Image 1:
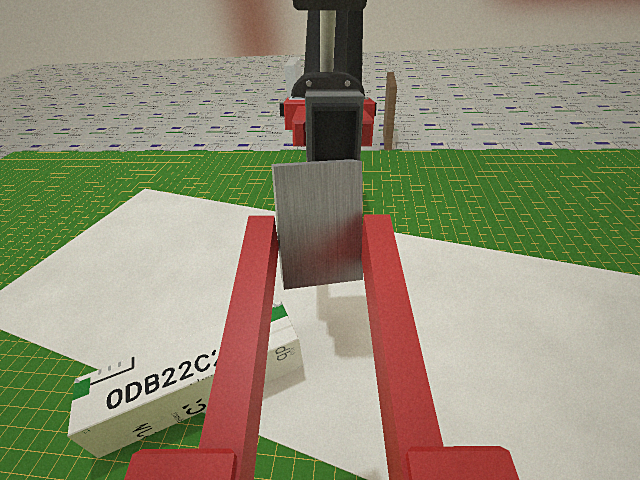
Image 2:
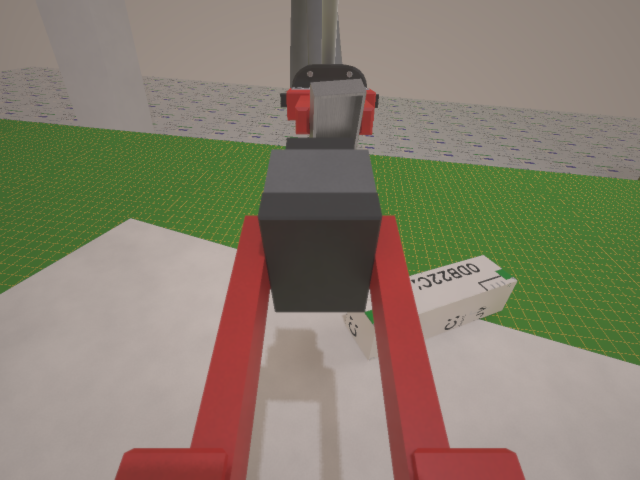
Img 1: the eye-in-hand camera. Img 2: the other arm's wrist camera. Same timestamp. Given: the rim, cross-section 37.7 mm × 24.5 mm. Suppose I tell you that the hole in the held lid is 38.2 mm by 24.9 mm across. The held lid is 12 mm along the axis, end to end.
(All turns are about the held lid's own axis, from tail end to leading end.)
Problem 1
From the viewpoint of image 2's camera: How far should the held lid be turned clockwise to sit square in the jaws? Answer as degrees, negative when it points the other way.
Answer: -2
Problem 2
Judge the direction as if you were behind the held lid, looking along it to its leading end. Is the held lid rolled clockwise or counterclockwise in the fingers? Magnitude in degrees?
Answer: counterclockwise, 2 degrees
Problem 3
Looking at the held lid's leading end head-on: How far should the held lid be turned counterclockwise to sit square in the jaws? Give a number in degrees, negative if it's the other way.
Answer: 2
